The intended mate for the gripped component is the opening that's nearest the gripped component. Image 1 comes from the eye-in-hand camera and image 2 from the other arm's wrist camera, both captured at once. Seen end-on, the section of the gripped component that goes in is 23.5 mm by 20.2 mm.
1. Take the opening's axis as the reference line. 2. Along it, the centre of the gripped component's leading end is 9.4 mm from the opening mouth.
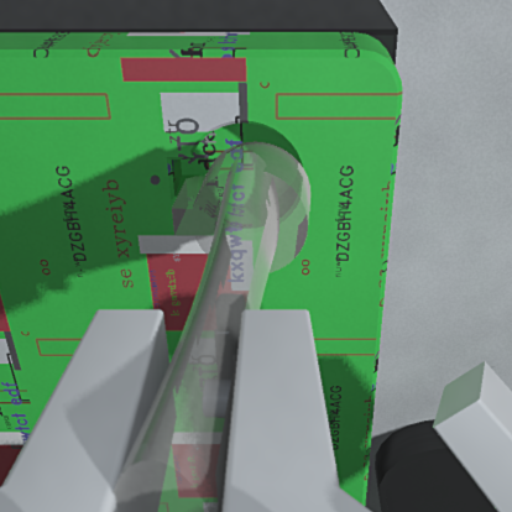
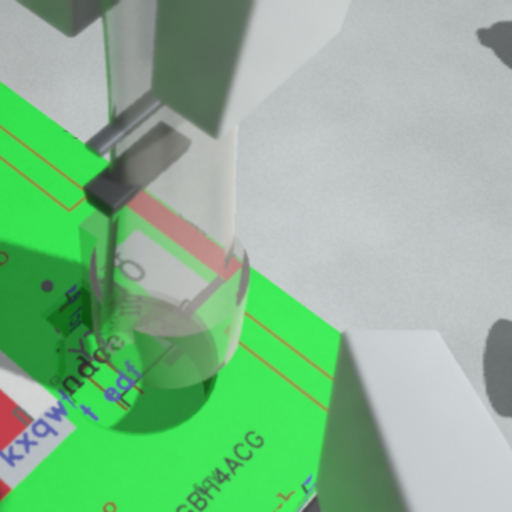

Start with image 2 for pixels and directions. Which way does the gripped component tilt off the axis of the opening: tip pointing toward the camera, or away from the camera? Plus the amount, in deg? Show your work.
If it were straight, the gripped component would be seen about 30° from end-on
It's seen about 32° from end-on
Its tail end leans 32 - 30 = 2° away from the camera, so its tip points toward the camera
So: Toward, 2°

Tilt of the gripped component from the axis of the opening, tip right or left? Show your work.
Tip at (166, 332)
30 mm back along its center line: (173, 192)
If it were straight, that would be at (185, 202)
The difference has a component of 13.7 px left
At about 8.89 px/mm, that's 13.7 / 8.89 = 1.5 mm
Its tail end leans asin(1.5 / 30) = 3° that way, so its tip points right
So: Right

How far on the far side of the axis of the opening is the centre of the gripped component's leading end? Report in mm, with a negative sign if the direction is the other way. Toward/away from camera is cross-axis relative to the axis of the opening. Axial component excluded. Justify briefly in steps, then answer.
Image 2: tip at (166, 332), opening at (135, 359)
Image 1: tip at (258, 188), opening at (244, 179)
Let g be the gap along the axis, d the offset away from image 2's camera, and s the offset to the right in image 2
s ≈ 3.8 mm
In image 2 it looks 4.1 mm out along the axis: 0.47 g + 0.88 d - 0.03 s = 4.1
In image 1 it looks 1.3 mm out along the axis: 0.39 g - 0.66 d - 0.65 s = 1.3
Solving: g = 9.3 mm, d = -0.2 mm
So: -0.2
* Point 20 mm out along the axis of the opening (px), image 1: (238, 223)
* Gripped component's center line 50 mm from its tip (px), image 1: (219, 342)
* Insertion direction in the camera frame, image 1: [0.00, -0.55, 0.83]
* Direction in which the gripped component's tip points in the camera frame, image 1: [0.06, -0.55, 0.83]
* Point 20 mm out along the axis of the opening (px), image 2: (143, 287)
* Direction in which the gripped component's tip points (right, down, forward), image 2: [0.03, 0.53, 0.85]
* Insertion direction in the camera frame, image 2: [-0.01, 0.49, 0.87]
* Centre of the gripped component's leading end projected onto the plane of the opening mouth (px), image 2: (161, 363)
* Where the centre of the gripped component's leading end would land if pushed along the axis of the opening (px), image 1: (260, 170)
